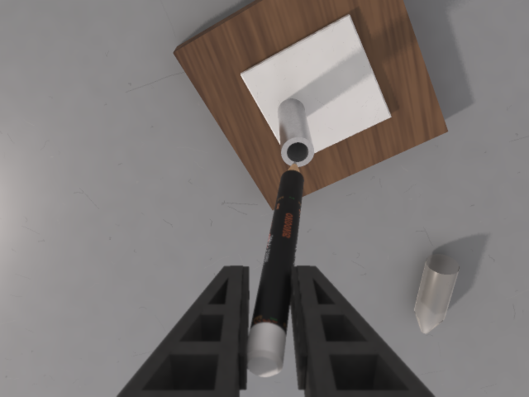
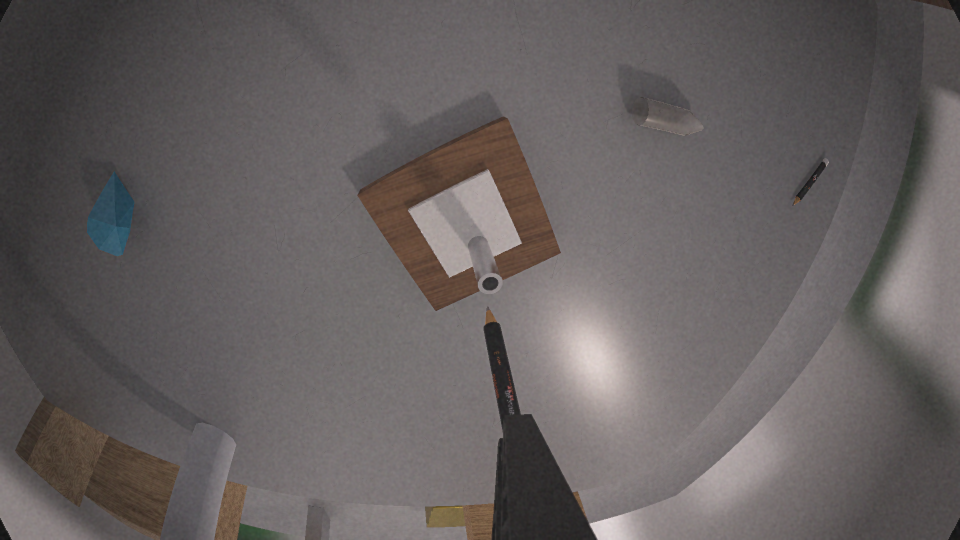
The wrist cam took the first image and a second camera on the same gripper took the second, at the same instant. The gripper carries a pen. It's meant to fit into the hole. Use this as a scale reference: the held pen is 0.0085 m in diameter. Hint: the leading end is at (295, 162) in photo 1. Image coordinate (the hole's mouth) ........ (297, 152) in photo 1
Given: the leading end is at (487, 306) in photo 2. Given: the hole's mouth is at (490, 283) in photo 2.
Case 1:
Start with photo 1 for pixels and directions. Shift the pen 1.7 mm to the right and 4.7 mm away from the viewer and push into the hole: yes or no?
No. Swing the pen's rear end 8° to the right, pivoting on its leading end. Then make that move, and guide it straight in.
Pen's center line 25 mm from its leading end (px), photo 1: (289, 195)
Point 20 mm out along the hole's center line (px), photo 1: (301, 175)
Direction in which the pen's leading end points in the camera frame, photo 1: [0.14, -0.53, 0.84]
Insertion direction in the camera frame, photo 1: [0.00, -0.54, 0.84]
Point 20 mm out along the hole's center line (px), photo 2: (497, 305)
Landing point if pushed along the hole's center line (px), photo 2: (482, 287)
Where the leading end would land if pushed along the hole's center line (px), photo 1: (292, 143)
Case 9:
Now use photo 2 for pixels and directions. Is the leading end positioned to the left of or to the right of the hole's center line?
Left
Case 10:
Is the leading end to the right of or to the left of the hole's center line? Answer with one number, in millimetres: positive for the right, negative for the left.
-4.9
